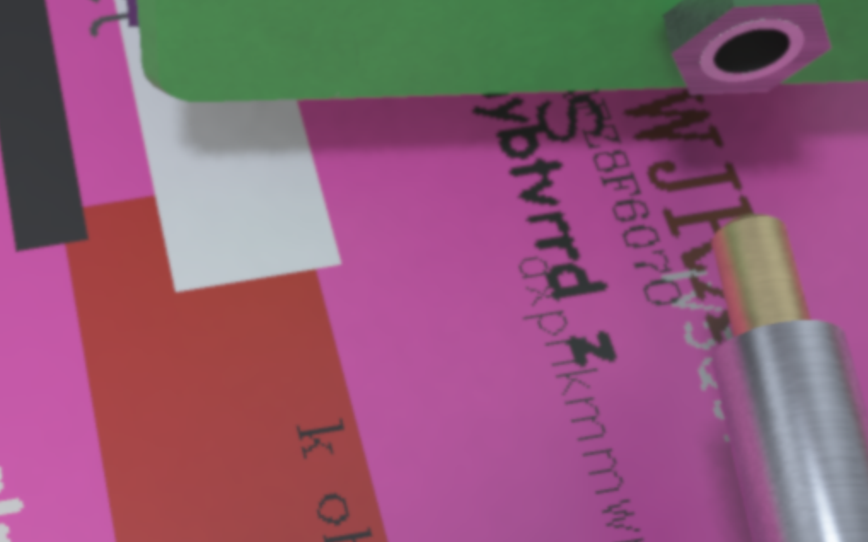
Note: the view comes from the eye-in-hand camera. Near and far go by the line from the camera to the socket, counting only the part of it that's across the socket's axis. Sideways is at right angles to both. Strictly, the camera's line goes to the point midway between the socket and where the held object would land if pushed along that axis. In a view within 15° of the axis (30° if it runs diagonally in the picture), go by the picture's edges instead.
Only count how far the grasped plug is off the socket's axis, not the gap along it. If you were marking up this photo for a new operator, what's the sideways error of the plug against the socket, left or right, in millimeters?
Left, 3 mm
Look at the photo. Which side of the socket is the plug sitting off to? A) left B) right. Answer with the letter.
A
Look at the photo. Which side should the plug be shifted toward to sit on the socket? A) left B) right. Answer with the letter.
B
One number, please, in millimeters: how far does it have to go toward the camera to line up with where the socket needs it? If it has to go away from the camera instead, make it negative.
+1 mm
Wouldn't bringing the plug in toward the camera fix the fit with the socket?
Yes
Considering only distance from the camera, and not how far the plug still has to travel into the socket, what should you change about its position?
Move it closer to the camera
